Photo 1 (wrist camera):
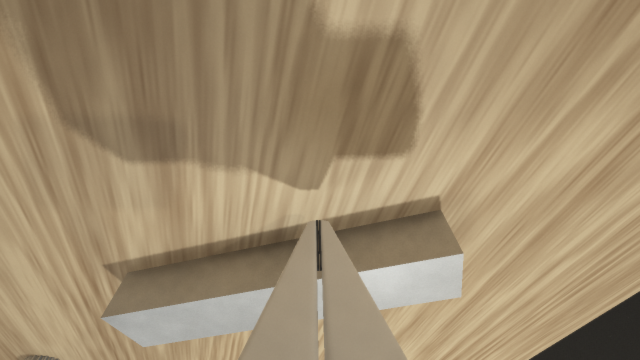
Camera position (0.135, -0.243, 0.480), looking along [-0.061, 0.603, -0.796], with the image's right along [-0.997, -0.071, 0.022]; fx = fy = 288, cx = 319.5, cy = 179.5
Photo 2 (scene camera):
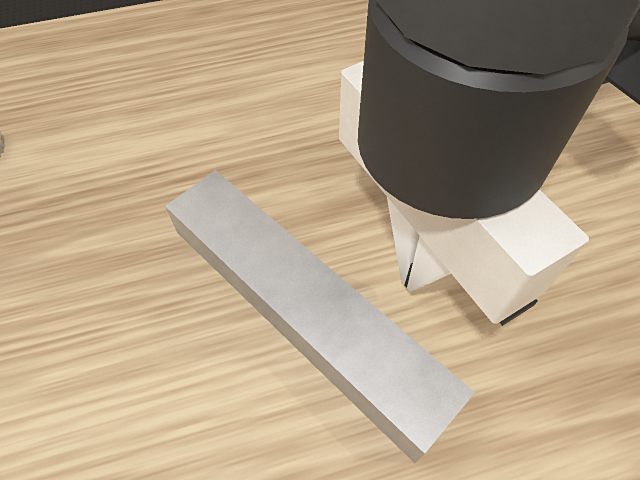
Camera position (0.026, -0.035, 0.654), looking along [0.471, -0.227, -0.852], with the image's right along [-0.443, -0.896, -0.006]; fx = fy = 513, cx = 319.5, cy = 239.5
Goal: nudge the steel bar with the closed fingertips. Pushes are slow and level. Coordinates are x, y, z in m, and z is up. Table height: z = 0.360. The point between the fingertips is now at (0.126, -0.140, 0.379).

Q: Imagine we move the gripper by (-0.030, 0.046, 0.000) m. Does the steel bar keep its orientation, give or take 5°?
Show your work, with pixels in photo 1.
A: The push goes from (318, 222) to (363, 278).
In photo 1, it goes mostly down.
The center of mass is at (280, 283). Projected to the push's height, it's at (279, 289).
The push's line passes right of the center of mass.
Pushing down, right of the center of mass, turns it clockwise.
Answer: No.

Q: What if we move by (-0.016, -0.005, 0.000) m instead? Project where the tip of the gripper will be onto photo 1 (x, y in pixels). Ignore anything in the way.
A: (352, 216)

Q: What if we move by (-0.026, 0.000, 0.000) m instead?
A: (370, 224)

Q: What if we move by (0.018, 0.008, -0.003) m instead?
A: (281, 228)

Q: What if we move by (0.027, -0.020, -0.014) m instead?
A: (264, 170)
